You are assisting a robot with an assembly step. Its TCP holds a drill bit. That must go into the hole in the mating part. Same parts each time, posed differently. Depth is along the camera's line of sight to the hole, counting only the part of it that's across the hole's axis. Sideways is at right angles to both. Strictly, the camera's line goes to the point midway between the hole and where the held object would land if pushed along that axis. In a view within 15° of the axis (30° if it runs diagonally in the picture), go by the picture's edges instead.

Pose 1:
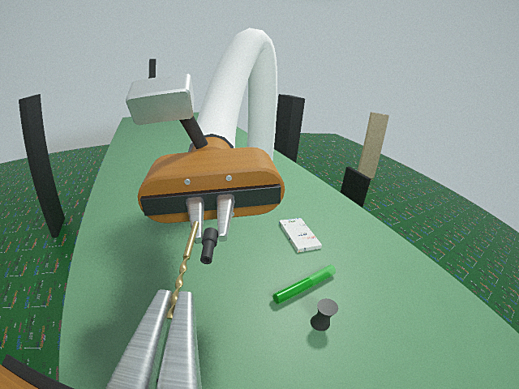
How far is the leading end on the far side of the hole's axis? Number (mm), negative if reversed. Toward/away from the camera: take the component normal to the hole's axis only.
-29.1
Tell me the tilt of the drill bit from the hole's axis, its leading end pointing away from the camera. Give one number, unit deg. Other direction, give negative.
-1
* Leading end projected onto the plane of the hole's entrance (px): [197, 220]
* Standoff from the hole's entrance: 2.6 mm

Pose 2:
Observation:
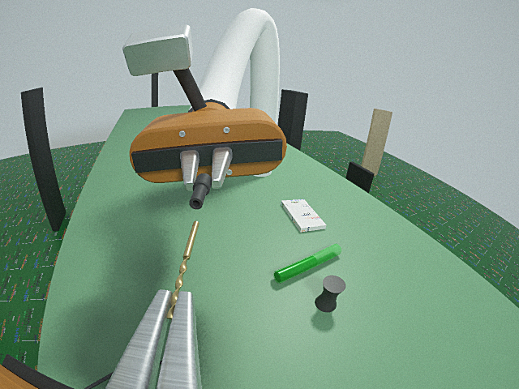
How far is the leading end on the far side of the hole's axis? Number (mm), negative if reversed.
7.4
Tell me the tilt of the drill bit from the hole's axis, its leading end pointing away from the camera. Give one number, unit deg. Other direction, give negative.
0
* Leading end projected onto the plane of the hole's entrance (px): [198, 216]
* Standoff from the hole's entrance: 6.0 mm

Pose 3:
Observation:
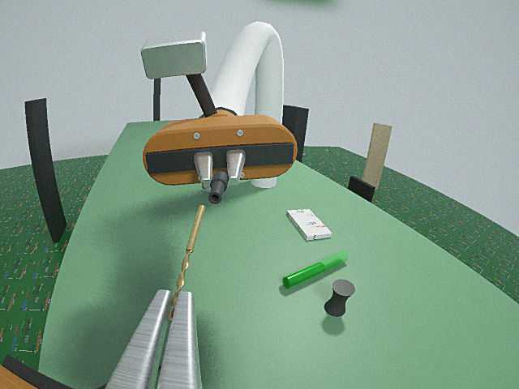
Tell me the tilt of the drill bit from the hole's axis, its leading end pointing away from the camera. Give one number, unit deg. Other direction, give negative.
-19
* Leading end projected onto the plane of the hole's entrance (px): [206, 195]
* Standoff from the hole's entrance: 12.2 mm

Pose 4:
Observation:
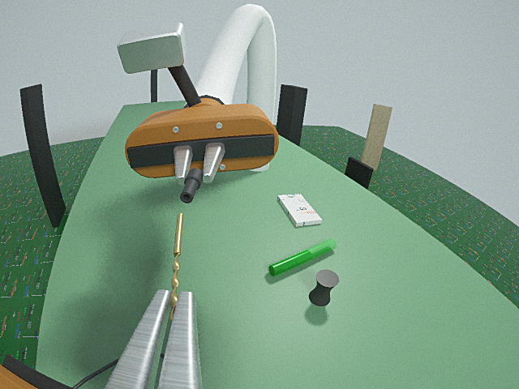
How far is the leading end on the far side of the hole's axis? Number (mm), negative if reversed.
3.6
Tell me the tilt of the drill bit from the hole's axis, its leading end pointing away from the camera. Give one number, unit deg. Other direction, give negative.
-1
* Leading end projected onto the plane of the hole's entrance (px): [185, 203]
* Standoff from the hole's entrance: 11.2 mm

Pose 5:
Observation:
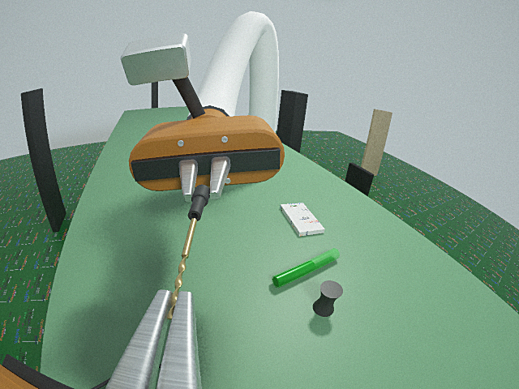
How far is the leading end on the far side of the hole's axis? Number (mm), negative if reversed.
-1.1
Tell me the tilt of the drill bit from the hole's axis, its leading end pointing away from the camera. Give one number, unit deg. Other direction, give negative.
-2
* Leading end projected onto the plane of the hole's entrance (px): [195, 215]
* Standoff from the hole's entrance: 4.7 mm

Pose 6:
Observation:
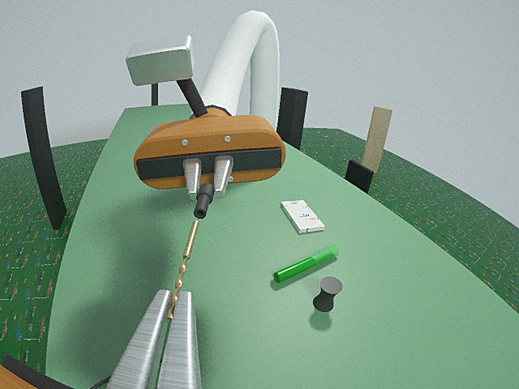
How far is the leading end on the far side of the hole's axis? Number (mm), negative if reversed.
-1.7
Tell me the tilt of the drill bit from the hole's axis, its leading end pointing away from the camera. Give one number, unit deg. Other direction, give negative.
0
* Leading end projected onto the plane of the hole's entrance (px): [199, 211]
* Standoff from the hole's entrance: 10.1 mm

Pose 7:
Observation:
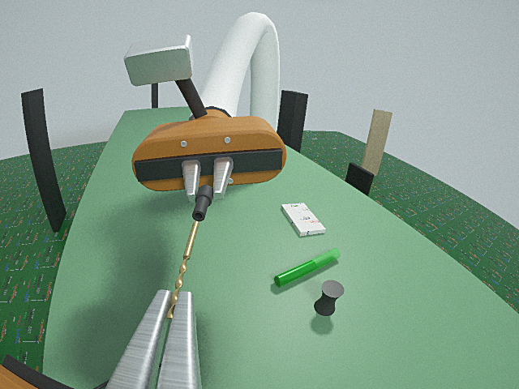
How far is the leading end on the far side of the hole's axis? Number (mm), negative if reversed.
0.0
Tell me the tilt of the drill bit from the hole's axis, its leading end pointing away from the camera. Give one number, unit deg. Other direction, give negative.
0
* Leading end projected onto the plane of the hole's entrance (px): [198, 216]
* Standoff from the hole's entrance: 6.1 mm
